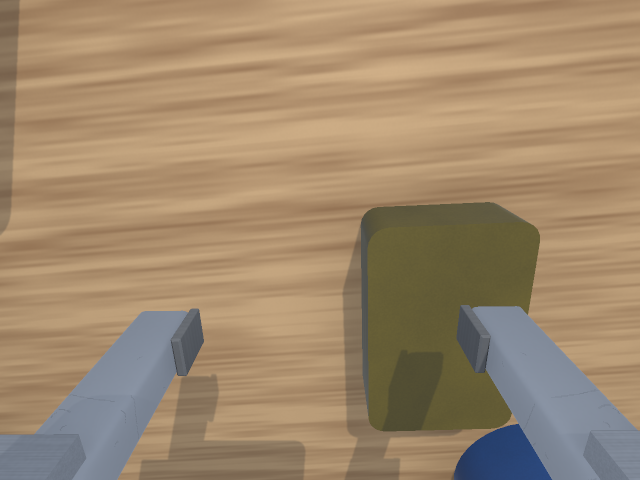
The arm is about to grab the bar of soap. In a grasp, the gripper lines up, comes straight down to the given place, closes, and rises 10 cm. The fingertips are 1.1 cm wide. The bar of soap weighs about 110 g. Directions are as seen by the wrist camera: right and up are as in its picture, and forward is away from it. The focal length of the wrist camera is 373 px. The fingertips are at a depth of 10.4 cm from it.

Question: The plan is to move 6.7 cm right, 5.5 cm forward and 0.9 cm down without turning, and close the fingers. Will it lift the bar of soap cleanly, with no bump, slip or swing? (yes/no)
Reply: no

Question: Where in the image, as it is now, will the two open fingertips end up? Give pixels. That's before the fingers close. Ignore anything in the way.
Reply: (400, 317) and (569, 315)

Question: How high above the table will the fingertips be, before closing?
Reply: 0.8 cm

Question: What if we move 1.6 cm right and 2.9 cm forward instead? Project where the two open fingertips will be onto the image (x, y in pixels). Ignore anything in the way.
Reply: (273, 306) and (474, 303)
